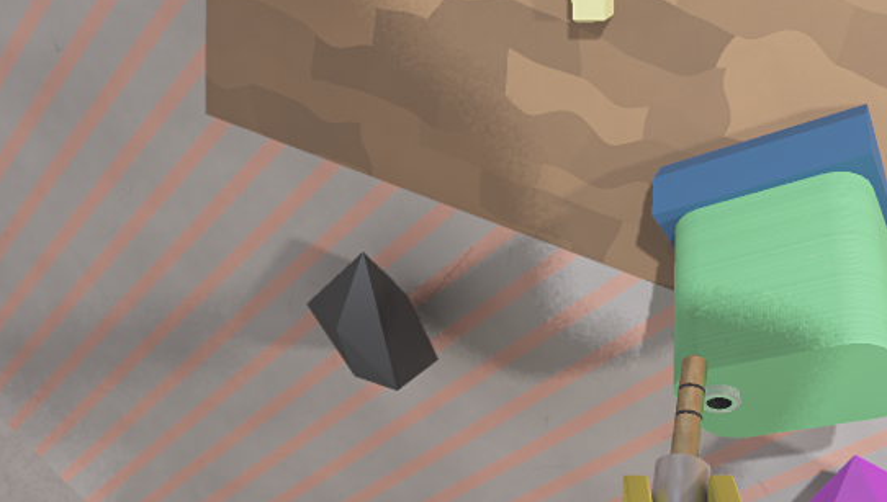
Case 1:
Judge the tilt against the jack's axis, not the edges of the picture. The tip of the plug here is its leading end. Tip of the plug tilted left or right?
Right

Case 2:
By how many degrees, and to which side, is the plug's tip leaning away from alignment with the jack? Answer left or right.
5.3 degrees, right

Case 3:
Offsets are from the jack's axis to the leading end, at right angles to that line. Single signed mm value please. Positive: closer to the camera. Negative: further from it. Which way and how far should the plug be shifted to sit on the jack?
-30.0

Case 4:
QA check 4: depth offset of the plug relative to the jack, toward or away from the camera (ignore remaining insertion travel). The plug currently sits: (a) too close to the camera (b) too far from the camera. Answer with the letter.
a

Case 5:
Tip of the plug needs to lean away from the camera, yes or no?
No

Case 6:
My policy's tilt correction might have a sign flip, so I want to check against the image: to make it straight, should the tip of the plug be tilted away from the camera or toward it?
The tip should be tilted toward the camera.

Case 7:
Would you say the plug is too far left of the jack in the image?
Yes

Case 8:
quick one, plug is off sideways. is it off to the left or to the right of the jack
to the left
